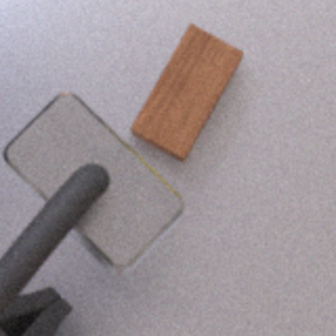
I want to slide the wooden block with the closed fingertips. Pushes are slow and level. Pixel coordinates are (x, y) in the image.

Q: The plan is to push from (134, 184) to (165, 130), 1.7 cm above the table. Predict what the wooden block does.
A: It slides along with almost no turn.
